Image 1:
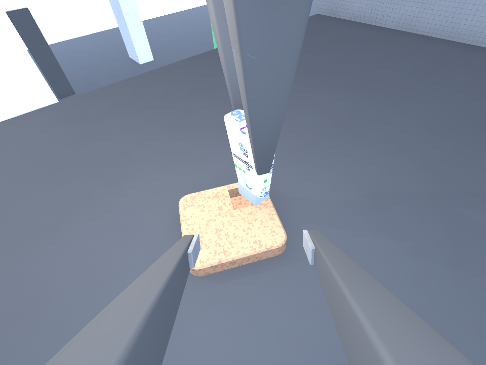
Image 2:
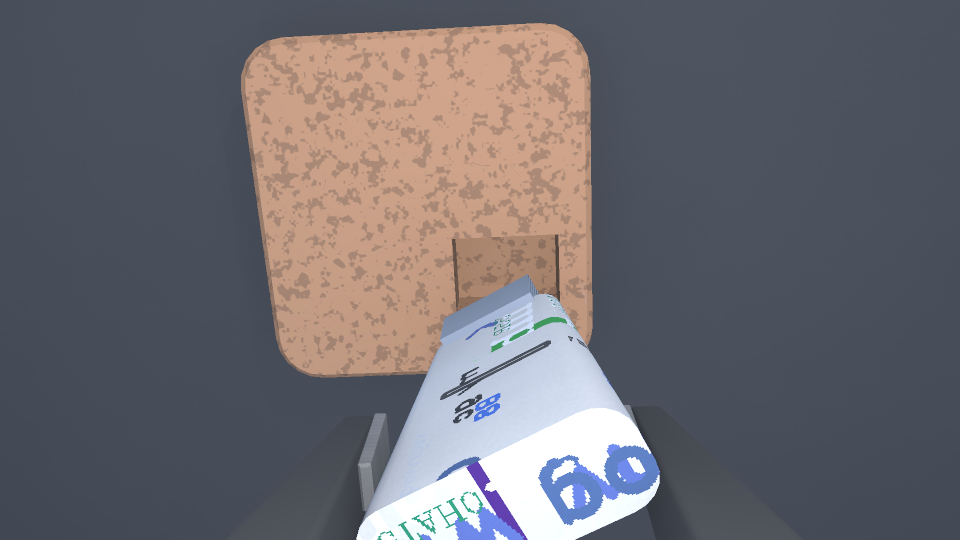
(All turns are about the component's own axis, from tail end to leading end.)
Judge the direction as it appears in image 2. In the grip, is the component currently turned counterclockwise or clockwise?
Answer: Counterclockwise
